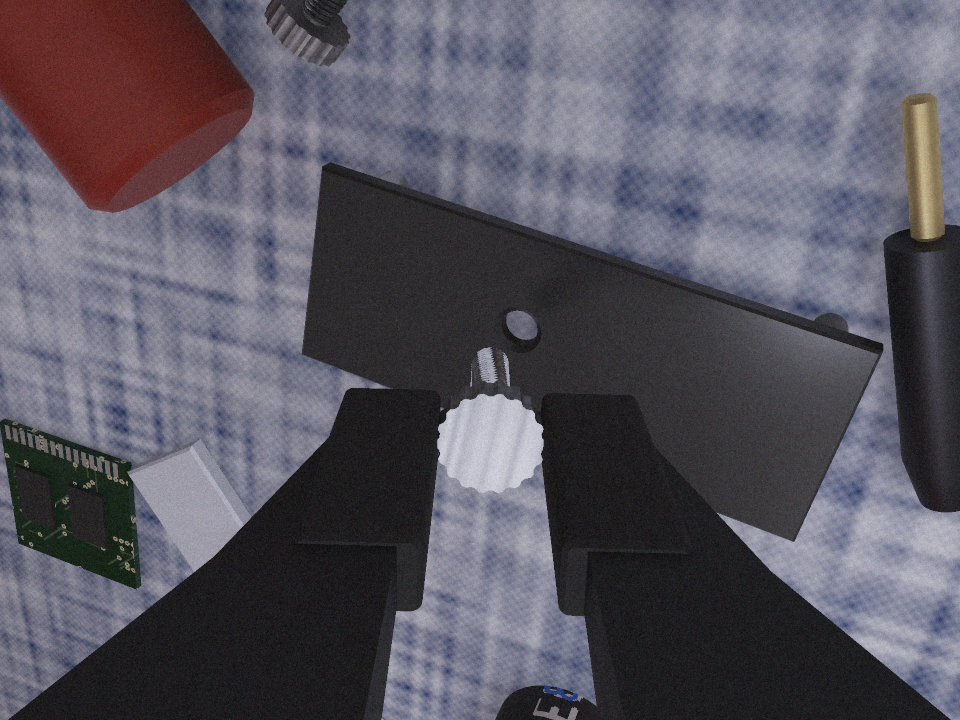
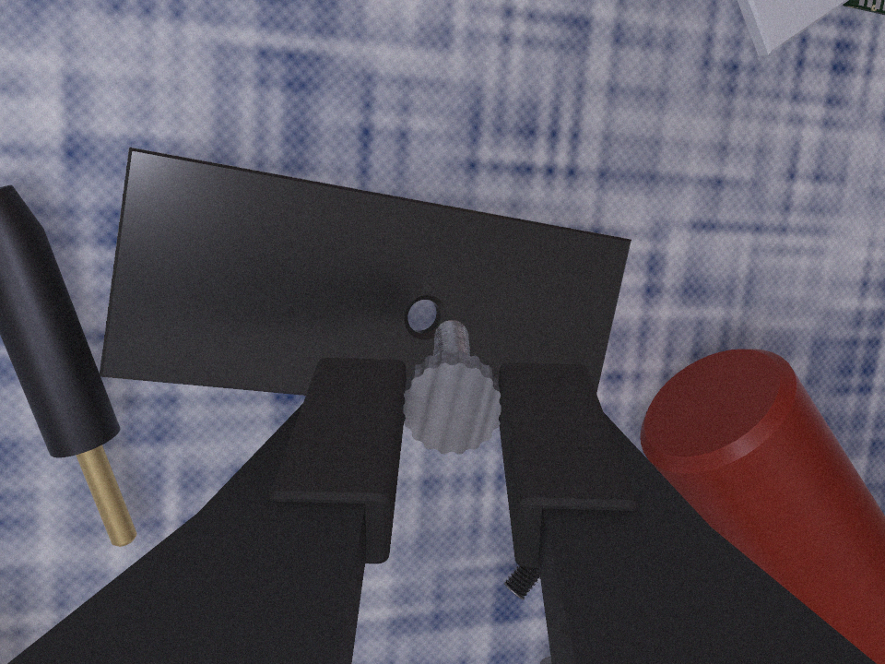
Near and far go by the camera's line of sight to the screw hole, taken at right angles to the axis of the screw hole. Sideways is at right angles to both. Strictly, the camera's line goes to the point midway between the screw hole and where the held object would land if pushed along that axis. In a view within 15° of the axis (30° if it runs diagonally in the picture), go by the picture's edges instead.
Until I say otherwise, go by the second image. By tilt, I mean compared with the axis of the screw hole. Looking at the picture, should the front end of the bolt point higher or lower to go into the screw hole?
lower

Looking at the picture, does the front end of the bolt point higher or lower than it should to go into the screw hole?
higher

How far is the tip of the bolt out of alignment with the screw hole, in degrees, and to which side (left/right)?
20 degrees, right

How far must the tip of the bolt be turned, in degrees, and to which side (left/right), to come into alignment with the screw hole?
20 degrees, left
